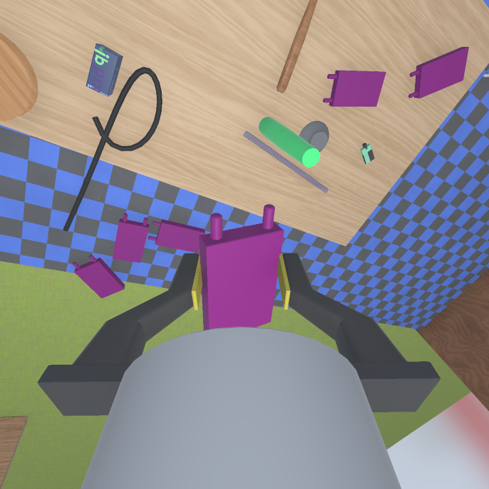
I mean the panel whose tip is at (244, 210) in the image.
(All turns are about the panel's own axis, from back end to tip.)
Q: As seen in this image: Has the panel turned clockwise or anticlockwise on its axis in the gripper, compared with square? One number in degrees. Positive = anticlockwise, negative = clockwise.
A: +25

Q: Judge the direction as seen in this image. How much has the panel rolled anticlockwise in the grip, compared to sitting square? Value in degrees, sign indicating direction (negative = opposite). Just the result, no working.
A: +25
